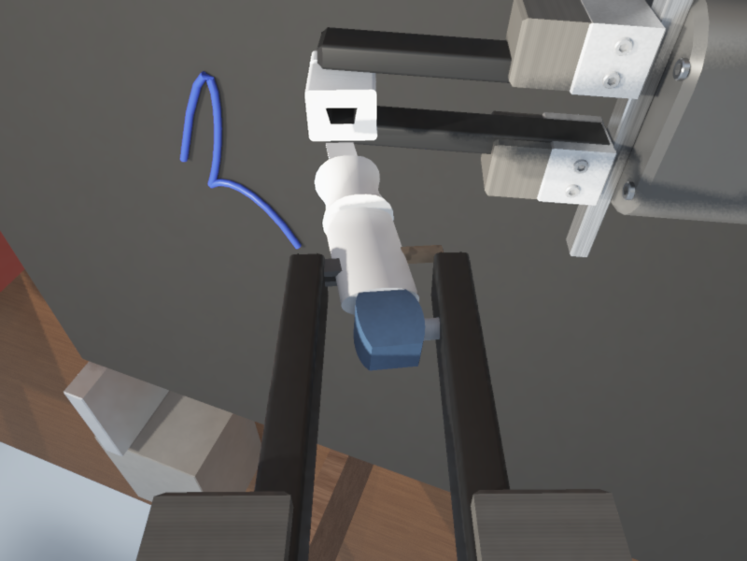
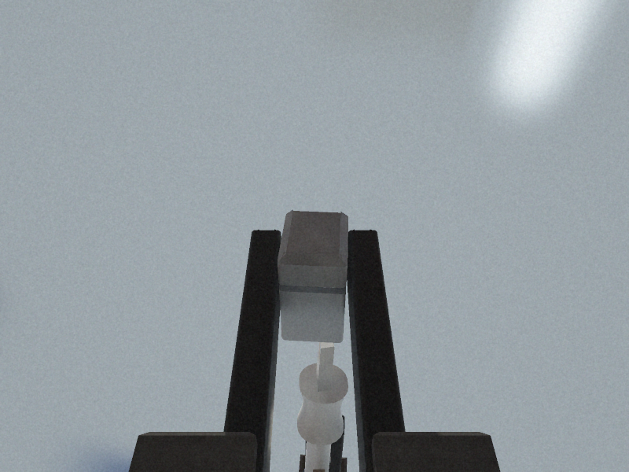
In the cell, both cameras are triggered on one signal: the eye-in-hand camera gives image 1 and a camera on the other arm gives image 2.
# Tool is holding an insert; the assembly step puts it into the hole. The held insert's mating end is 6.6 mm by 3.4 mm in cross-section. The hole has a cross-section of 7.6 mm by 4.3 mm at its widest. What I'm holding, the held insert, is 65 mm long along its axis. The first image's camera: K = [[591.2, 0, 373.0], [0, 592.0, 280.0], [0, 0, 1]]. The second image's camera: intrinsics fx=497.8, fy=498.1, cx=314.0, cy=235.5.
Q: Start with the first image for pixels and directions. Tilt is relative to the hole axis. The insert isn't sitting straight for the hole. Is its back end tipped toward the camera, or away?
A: Toward

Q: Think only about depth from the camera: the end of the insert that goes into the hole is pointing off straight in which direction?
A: Away from the camera

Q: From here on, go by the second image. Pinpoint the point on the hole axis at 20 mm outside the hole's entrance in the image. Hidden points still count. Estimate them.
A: [314, 366]

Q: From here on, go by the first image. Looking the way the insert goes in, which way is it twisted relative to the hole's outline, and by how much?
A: Clockwise, 6°

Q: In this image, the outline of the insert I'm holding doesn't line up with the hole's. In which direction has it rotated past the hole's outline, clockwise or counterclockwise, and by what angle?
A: Clockwise, 6°.

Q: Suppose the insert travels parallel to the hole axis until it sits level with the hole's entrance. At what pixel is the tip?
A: [340, 127]

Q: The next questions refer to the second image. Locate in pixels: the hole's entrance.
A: [314, 312]

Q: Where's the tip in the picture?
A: [326, 339]

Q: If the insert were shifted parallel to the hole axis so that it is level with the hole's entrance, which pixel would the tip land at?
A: [327, 311]

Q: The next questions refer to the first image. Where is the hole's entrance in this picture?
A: [341, 116]

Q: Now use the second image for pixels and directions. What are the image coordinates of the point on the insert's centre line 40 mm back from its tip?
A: [318, 449]

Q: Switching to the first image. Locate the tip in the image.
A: [339, 148]

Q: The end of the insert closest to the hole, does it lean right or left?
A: It leans left.

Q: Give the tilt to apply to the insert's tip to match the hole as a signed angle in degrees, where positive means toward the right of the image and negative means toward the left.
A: +10°

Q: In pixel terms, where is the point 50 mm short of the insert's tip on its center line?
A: [377, 291]

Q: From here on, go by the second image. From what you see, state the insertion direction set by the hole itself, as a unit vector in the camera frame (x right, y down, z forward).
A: [0.00, -0.78, -0.62]

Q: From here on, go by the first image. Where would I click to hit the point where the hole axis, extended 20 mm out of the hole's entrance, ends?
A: [338, 161]

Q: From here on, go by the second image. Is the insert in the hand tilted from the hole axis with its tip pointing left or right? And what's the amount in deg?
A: Right, 2°

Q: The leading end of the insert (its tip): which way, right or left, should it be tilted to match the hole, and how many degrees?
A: Left, 2°

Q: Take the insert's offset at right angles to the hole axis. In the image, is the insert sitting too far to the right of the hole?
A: Yes

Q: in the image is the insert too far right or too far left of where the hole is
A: too far right
